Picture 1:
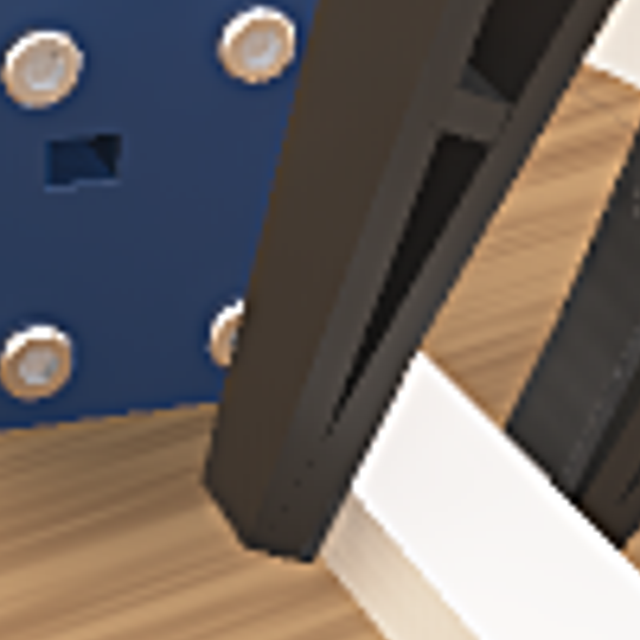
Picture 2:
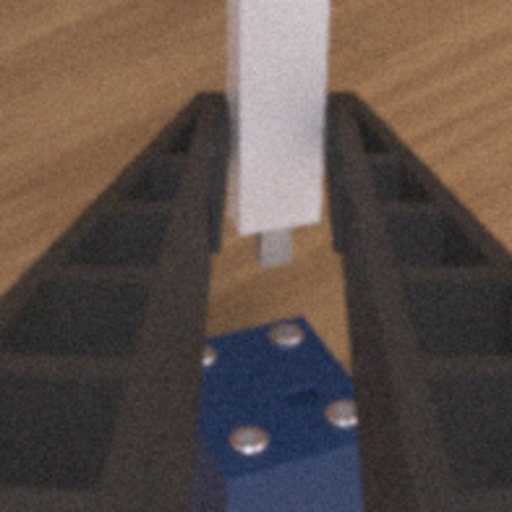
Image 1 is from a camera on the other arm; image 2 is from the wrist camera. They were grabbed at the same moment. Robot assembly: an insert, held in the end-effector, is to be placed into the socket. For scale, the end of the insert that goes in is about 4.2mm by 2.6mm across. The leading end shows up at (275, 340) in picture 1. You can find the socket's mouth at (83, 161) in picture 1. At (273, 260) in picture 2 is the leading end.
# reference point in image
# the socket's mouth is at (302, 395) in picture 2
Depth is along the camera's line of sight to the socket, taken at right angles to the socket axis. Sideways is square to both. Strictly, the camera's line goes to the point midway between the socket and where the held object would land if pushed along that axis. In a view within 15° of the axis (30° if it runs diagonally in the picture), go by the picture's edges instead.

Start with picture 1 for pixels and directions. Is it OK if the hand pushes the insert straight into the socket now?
No. Turn the insert 4 deg counterclockwise, as seen from its rear end. Shift the insert 2.5 mm left and 3.8 mm to the near side. Then slide it straight in.

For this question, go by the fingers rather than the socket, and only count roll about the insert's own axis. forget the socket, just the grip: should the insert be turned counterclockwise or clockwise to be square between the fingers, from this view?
clockwise
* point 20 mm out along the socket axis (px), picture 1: (185, 292)
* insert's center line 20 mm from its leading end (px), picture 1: (409, 491)
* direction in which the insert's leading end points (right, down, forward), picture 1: [-0.29, -0.29, 0.91]
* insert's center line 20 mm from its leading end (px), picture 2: (275, 130)
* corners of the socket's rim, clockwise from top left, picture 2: (283, 392), (312, 385), (321, 397), (291, 405)
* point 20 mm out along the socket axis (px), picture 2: (305, 286)
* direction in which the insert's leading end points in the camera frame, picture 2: [-0.02, 0.91, 0.42]
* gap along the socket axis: 24.5 mm
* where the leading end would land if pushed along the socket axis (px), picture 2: (272, 395)
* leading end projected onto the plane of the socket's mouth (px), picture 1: (142, 177)
